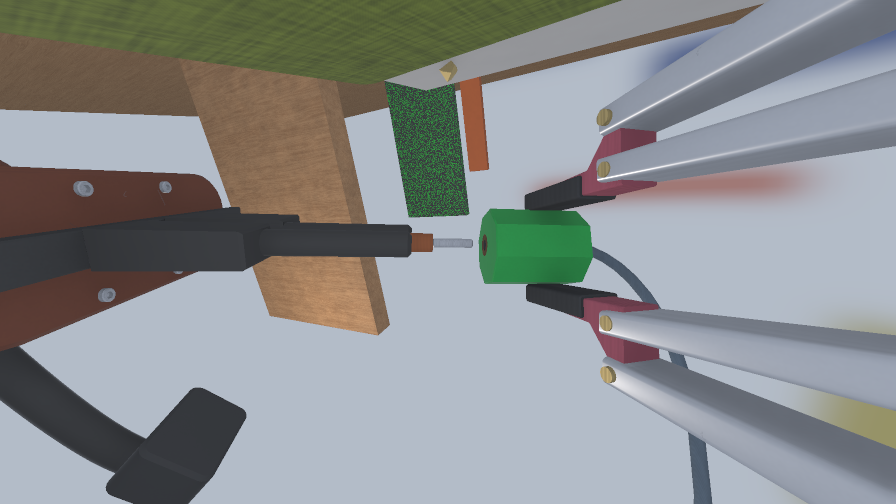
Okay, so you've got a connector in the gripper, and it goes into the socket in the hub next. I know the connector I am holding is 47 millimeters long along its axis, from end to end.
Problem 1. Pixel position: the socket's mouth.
(484, 245)

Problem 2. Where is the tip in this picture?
(472, 243)

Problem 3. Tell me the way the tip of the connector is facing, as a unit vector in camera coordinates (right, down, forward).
[0.99, 0.01, 0.13]

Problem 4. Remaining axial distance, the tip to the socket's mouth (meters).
0.006 m

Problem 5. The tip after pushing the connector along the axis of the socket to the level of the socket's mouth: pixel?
(485, 243)

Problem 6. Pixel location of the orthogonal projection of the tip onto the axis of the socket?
(472, 245)

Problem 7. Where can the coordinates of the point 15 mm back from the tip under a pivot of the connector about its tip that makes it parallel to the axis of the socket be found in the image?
(439, 242)

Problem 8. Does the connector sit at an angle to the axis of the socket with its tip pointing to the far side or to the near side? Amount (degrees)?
0°
